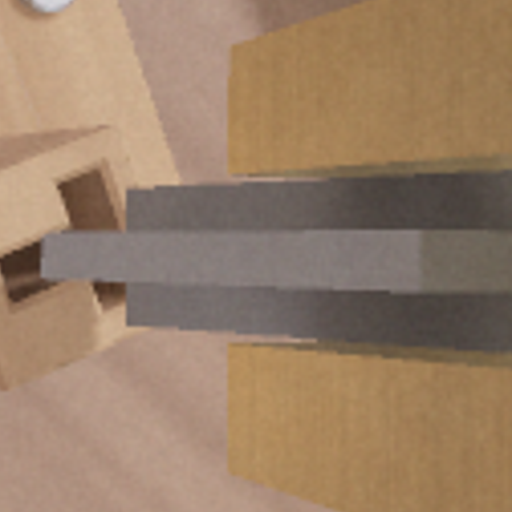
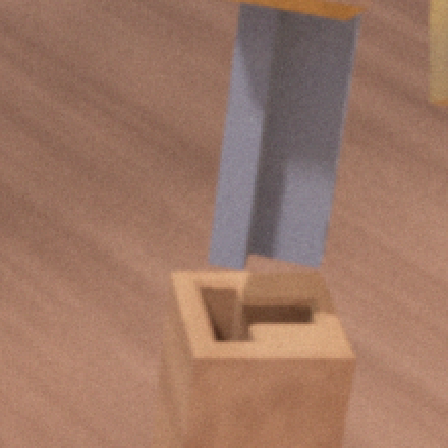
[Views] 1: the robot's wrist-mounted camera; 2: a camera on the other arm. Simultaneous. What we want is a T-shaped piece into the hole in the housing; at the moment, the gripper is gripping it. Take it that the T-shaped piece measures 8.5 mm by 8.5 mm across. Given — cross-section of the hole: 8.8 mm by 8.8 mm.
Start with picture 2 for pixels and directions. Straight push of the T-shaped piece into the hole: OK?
No. Roll the T-shaped piece 22 degrees counterclockwise, as seen from its tail end. Then push it straight in.
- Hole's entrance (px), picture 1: (66, 256)
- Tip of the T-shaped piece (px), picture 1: (105, 256)
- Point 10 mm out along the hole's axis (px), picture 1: (136, 256)
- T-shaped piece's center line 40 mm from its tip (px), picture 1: (484, 261)
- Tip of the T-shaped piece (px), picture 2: (270, 249)
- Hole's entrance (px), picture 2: (261, 310)
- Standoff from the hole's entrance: 6 mm
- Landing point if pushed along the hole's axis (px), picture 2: (261, 310)
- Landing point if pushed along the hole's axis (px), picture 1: (65, 256)
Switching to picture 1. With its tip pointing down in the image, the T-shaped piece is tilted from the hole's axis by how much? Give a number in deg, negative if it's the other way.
0
